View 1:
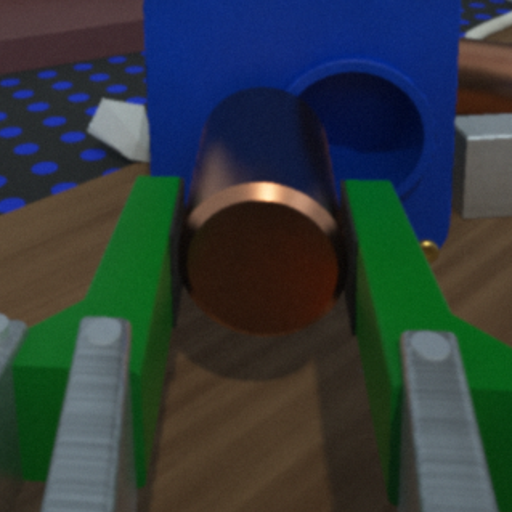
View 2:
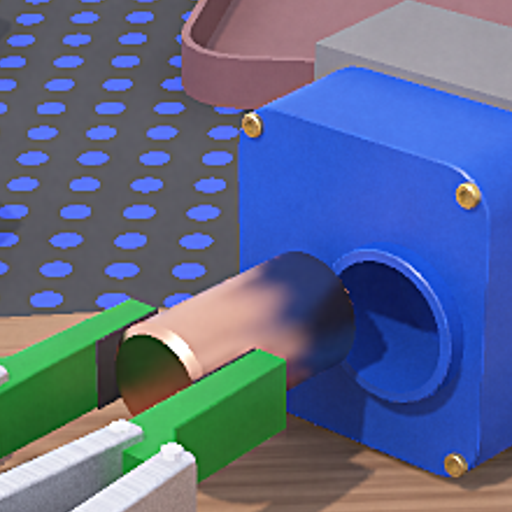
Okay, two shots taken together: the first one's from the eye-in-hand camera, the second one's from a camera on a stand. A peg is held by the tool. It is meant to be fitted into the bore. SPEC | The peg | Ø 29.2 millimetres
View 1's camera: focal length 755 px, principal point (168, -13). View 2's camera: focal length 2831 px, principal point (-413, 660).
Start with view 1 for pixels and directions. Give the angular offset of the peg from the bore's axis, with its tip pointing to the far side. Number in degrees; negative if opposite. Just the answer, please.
+1
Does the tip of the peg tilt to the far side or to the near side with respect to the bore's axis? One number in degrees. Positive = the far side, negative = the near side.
+1
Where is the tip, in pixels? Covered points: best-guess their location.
(263, 142)
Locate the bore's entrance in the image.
(352, 137)
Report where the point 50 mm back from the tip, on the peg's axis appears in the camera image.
(261, 262)
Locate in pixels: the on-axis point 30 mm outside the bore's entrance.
(370, 202)
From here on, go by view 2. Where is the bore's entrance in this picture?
(383, 327)
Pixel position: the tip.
(312, 307)
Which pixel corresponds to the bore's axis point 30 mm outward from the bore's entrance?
(293, 376)
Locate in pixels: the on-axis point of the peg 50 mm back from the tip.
(160, 383)
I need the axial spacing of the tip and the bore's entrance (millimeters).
0.4 mm
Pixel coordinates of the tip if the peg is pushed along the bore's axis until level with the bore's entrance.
(314, 306)
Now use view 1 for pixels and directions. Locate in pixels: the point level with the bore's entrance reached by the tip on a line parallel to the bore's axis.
(263, 142)
